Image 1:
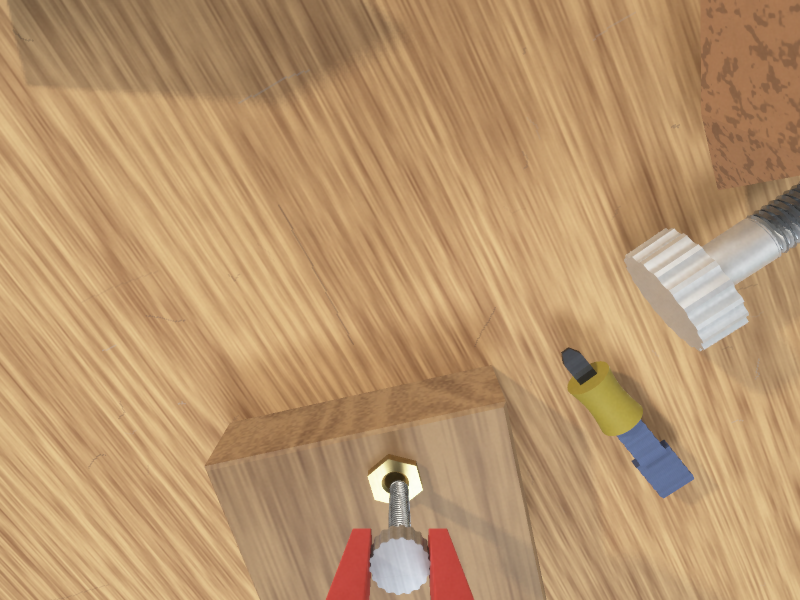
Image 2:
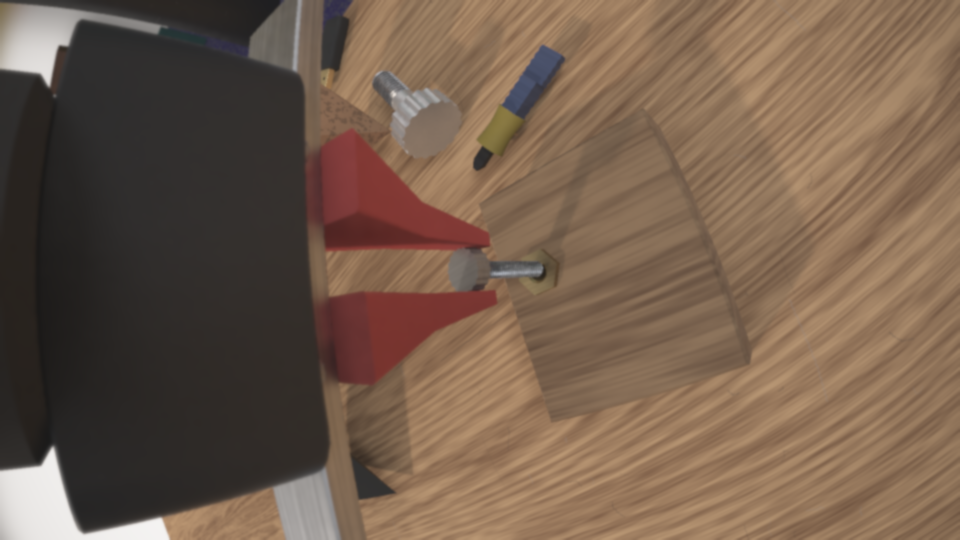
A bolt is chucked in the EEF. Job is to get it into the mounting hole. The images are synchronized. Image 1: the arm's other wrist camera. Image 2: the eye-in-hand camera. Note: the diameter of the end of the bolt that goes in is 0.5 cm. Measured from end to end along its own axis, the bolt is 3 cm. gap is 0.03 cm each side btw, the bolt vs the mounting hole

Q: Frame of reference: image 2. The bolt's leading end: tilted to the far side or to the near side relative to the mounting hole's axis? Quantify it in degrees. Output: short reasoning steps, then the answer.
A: If it were straight, the bolt would be seen about 29° from end-on
It's seen about 39° from end-on
Its rear end leans 39 - 29 = 10° to the far side, so its leading end points to the near side
So: near side, 10°
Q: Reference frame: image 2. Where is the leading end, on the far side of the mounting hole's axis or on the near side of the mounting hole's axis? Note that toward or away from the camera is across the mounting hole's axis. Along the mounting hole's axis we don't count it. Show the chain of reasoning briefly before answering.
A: Image 2: leading end at [536, 268], mounting hole at [537, 272]
Image 1: leading end at [399, 489], mounting hole at [395, 483]
Let g be the gap along the axis, d the offset away from image 2's camera, and s the offset downward in image 2
s ≈ -1.1 mm
In image 2 it looks 0.1 mm out along the axis: 0.48 g + 0.87 d + 0.01 s = 0.1
In image 1 it looks 1.4 mm out along the axis: 0.6 g - 0.79 d - 0.1 s = 1.4
Solving: g = 1.3 mm, d = -0.6 mm
So: near side
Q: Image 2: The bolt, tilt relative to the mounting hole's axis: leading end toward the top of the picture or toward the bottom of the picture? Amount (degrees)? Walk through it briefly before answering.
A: Leading end at [536, 268]
30 mm back along its center line: [463, 270]
If it were straight, that would be at [478, 268]
The difference has a component of 2.0 px toward the bottom of the picture
At about 3.91 px/mm, that's 2.0 / 3.91 = 0.5 mm
Its rear end leans asin(0.5 / 30) = 1° that way, so its leading end points toward the top of the picture
So: up, 1°
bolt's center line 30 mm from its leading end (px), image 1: [400, 564]
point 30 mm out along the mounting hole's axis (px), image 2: [480, 272]
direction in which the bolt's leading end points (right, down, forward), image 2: [0.72, -0.02, 0.69]
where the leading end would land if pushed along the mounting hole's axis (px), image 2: [539, 268]
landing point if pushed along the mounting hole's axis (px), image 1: [399, 485]
